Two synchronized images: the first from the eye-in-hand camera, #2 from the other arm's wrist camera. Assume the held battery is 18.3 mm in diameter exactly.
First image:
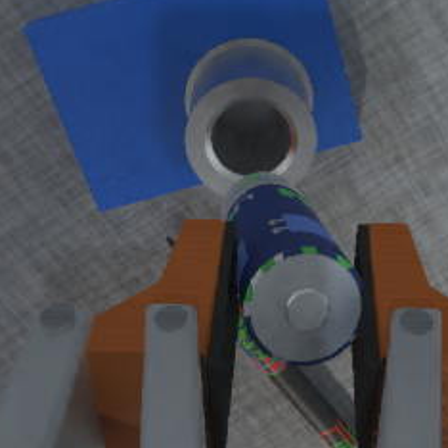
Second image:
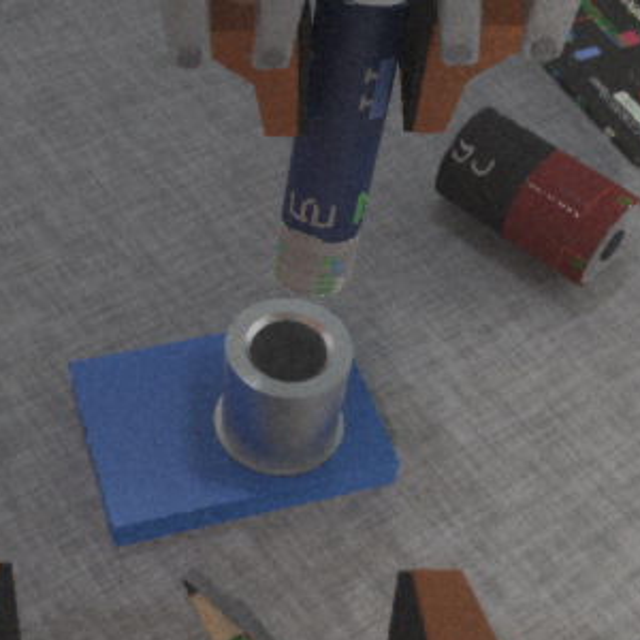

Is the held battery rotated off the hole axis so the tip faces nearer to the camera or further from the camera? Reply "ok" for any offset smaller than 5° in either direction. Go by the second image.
Nearer
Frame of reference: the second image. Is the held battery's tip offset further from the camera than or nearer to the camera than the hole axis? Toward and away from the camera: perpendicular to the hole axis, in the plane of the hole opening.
Nearer
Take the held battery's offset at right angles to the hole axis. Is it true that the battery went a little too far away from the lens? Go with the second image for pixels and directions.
No
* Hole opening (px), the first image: (251, 141)
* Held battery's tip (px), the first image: (263, 211)
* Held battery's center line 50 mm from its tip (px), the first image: (292, 277)
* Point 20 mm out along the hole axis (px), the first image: (252, 171)
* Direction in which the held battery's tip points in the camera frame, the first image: [-0.18, -0.18, 0.97]
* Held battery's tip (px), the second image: (310, 275)
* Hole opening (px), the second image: (289, 346)
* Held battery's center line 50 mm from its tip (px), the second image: (351, 65)
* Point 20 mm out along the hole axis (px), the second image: (296, 294)
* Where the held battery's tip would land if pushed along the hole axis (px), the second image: (297, 361)
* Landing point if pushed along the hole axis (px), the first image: (259, 158)
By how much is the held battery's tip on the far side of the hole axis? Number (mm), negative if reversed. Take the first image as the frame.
5
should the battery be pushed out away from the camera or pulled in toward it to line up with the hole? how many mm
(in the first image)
pulled in toward the camera, 5 mm
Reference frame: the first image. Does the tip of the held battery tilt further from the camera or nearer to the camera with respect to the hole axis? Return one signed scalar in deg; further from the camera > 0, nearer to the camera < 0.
13
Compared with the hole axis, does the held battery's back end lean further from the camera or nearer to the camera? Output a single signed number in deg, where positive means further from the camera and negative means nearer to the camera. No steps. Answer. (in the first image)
-13
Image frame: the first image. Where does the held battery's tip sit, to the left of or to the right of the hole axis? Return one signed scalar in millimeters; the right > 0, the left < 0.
2
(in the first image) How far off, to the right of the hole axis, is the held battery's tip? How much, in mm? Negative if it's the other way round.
2
